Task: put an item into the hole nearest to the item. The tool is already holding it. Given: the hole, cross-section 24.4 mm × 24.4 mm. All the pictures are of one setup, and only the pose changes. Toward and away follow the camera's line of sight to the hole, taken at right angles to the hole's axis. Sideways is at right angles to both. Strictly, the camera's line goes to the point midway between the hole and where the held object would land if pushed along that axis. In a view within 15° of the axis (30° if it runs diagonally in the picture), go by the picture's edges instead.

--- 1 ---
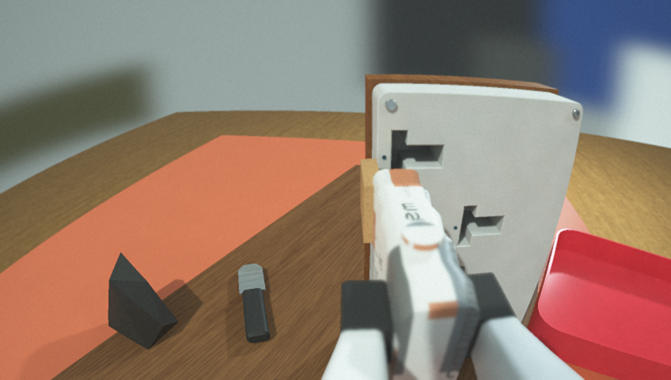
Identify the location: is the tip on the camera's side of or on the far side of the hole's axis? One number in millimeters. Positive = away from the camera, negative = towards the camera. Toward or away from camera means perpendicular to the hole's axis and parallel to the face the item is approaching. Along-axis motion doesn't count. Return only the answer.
+4

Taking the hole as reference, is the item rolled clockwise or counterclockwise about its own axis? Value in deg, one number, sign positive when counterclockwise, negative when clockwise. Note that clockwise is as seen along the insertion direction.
0

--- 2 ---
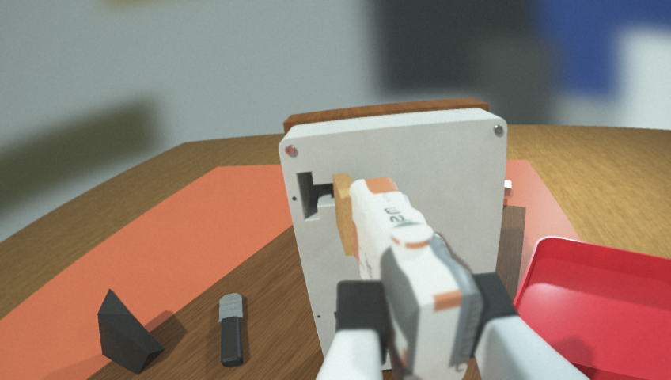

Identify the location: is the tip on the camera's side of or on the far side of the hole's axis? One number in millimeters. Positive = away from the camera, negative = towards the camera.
-3

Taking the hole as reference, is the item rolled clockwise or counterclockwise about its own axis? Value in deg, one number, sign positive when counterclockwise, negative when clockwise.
-3

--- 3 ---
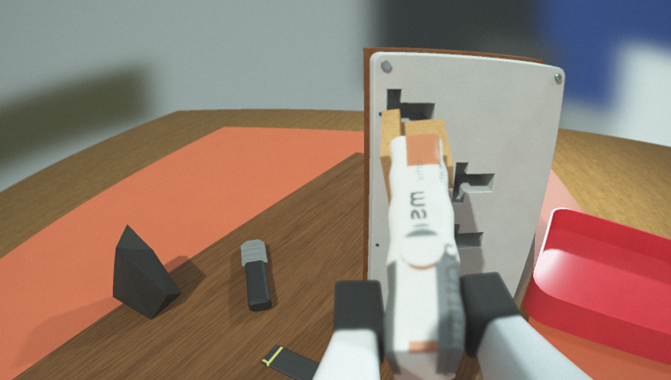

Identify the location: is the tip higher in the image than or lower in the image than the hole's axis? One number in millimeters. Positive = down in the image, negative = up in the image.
+1

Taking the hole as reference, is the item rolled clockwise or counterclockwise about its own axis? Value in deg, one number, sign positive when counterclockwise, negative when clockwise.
+10
